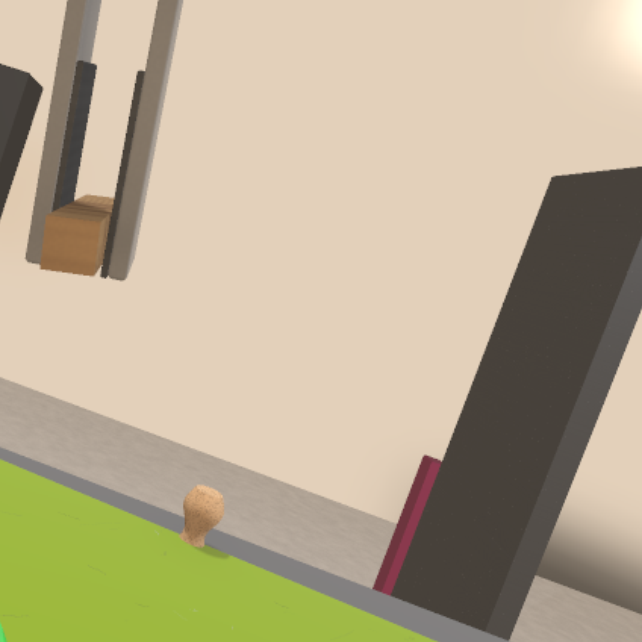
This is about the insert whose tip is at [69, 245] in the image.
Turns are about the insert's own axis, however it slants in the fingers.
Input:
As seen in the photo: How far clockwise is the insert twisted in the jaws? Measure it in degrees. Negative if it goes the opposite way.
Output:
-3
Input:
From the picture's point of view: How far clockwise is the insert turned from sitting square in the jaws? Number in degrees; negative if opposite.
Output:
-3
